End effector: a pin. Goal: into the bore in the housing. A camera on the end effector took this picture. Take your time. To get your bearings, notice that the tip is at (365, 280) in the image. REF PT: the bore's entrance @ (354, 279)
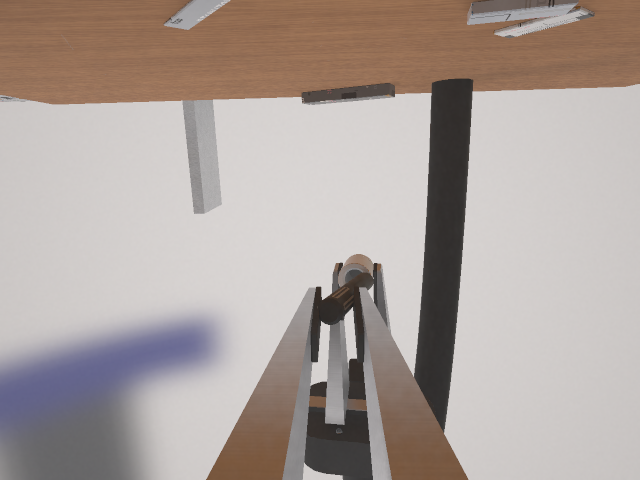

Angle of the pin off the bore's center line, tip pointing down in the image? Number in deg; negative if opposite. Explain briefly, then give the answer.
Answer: Tip at (365, 280)
50 mm back along its center line: (347, 295)
If it were straight, that would be at (358, 305)
The difference has a component of 9.3 px up in the image
At about 2.03 px/mm, that's 9.3 / 2.03 = 4.6 mm
Its tail end leans asin(4.6 / 50) = 5° that way, so its tip points down in the image
Answer: +5
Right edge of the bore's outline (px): (365, 280)
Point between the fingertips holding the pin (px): (337, 298)
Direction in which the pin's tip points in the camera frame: [0.28, -0.04, 0.96]
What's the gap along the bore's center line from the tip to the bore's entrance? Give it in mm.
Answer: Unclear when looking along the axis: about 0 to 10 mm. A side view would settle it.
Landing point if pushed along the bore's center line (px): (365, 279)
